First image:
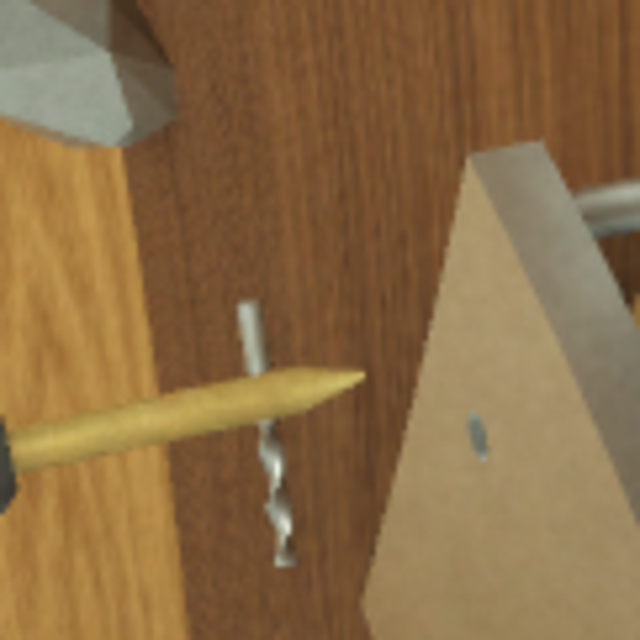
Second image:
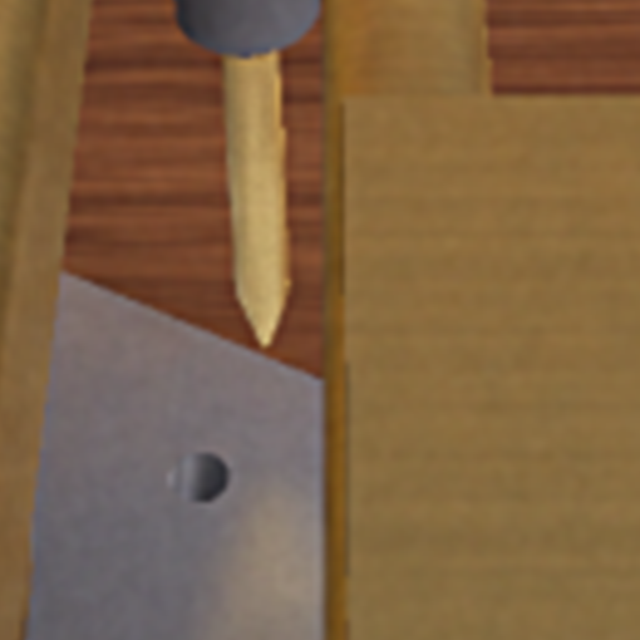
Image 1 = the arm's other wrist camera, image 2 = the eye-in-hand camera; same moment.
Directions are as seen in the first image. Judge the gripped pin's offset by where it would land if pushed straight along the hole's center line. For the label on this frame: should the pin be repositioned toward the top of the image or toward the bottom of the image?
Bottom

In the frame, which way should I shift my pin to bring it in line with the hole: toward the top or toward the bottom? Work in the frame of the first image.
bottom

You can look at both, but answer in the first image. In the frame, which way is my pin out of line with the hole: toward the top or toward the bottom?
top

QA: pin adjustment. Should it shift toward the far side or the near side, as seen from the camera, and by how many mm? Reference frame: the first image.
Near side, 2.3 mm

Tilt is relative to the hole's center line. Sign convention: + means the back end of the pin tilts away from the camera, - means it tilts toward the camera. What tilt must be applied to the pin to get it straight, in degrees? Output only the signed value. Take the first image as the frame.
-3

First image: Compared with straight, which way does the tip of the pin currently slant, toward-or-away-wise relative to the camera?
Toward the camera
